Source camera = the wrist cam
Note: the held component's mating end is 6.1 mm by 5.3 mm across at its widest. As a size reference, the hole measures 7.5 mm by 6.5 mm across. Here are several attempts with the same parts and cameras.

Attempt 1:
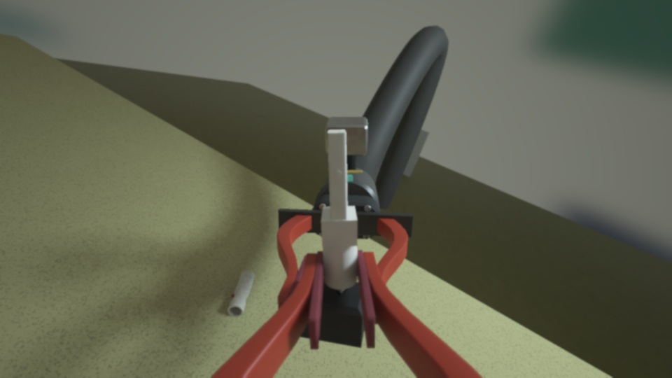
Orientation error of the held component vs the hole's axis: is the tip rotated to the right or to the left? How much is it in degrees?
right, 2°

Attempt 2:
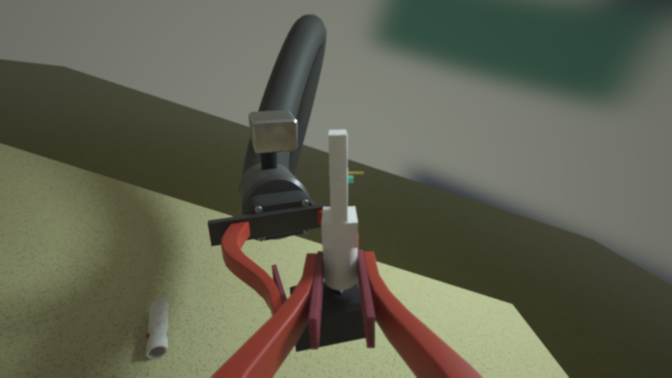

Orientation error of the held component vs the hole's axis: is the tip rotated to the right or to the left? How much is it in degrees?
0°

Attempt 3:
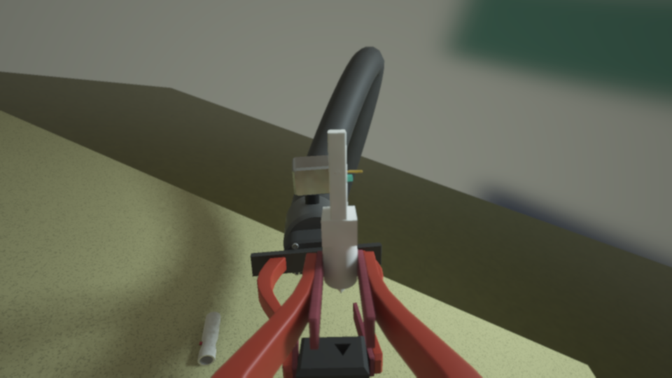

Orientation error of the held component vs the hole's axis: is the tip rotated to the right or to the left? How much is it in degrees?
0°

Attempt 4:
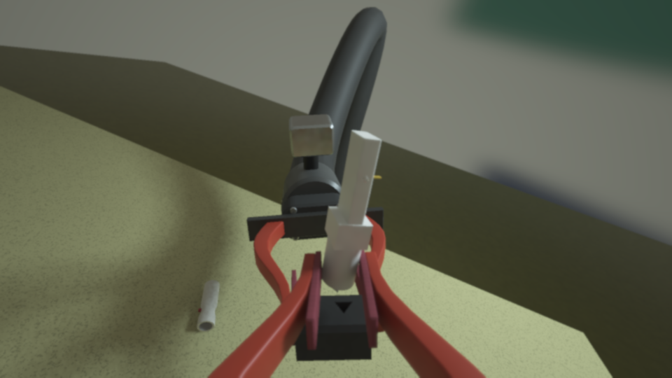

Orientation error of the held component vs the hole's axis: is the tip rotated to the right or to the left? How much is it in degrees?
left, 11°

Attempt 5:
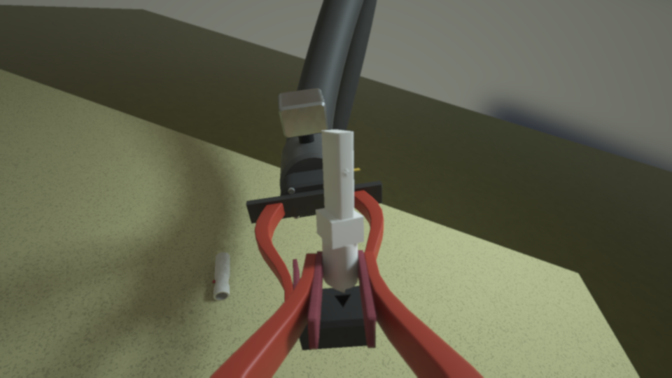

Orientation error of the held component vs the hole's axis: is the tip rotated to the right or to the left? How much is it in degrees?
left, 5°

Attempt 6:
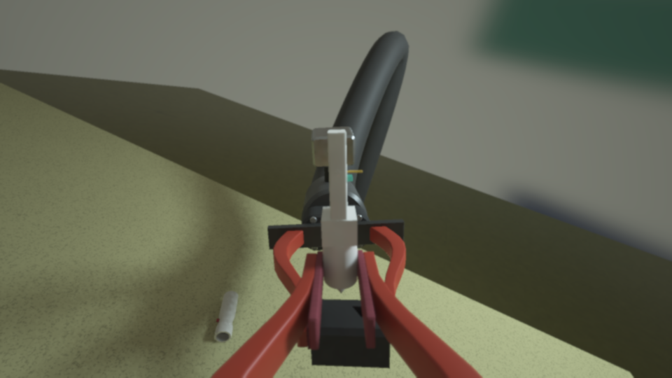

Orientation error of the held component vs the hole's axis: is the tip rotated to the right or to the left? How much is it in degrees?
0°
